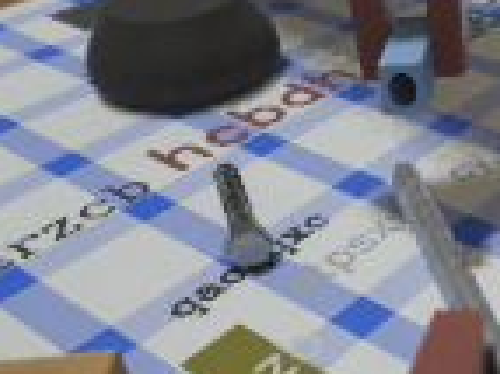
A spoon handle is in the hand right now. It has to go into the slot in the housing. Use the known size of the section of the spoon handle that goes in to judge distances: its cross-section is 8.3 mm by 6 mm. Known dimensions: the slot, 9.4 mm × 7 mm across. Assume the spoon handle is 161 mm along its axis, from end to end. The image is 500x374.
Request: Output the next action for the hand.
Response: Swing the spoon handle's rear end 18.3° left and 7.1° farther from the camera, pivoting on its leading end. Twist it 22.4° counterclockwise, as seen from its rear end. Shift the spoon handle 5 mm left and 8 mm closer to the camera. Then slide it straight in.
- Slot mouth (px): (402, 90)
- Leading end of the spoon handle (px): (400, 171)
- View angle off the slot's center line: 24.1°
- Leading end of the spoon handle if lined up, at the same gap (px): (387, 137)
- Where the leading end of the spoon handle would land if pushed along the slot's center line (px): (413, 121)
